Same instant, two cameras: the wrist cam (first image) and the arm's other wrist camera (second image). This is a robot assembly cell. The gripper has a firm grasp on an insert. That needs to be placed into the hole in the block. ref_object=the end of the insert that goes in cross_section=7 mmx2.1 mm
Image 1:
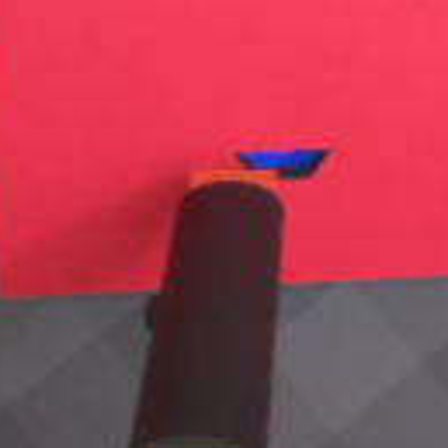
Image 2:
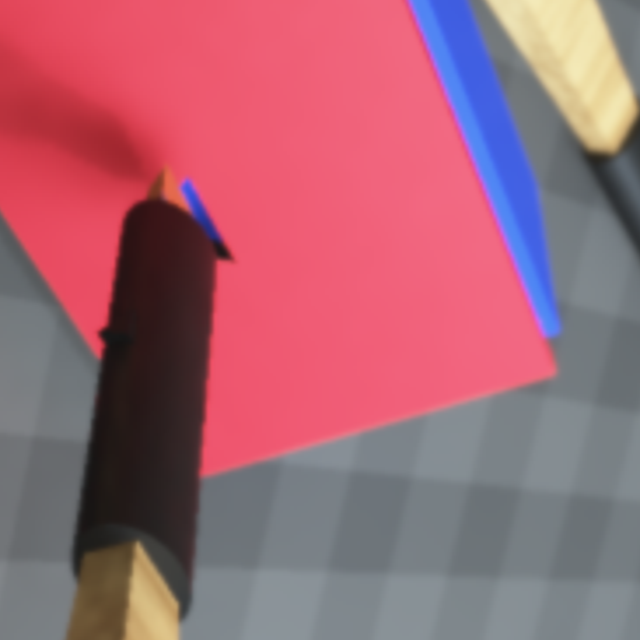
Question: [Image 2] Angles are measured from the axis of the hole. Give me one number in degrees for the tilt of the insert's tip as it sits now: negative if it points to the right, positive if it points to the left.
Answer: -2°
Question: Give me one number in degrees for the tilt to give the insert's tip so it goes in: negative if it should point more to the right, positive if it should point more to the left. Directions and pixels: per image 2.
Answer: +2°
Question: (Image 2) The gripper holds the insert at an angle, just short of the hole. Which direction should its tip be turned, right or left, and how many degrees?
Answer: Left, 2 degrees
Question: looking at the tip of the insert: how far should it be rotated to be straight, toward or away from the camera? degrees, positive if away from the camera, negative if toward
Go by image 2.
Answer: -5°
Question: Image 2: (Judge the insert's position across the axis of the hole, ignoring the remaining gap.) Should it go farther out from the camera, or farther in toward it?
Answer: Farther out from the camera, 3.9 mm.
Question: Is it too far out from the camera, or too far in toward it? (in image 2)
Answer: Too far in toward the camera, 3.9 mm.
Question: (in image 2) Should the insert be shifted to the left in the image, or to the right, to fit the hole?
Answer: It should be shifted to the right.
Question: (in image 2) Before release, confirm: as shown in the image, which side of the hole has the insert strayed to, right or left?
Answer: Left
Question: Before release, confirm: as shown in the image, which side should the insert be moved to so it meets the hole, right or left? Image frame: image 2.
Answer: Right
